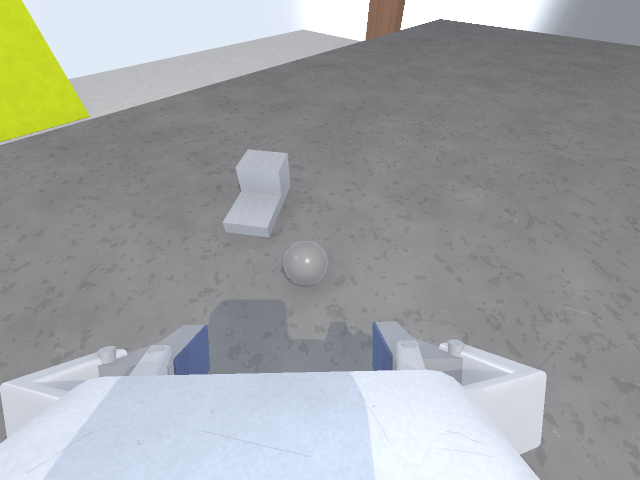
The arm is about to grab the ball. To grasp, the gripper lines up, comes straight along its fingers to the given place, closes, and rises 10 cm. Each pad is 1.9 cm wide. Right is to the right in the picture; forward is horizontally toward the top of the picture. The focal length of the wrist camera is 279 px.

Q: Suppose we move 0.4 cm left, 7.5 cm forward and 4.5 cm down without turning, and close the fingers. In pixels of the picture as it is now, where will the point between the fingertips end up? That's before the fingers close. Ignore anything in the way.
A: (297, 267)

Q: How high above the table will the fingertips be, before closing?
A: 1.4 cm

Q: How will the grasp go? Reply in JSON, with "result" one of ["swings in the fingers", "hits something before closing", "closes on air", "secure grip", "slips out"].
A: {"result": "secure grip"}

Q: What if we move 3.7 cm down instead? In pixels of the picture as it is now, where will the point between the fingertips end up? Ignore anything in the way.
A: (296, 376)

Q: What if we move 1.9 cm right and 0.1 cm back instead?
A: (338, 349)

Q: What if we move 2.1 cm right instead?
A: (342, 345)

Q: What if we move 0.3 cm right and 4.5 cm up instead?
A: (290, 281)

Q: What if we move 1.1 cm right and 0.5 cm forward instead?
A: (318, 334)

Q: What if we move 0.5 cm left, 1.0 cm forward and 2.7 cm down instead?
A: (286, 347)

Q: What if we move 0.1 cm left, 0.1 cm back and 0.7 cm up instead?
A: (286, 340)
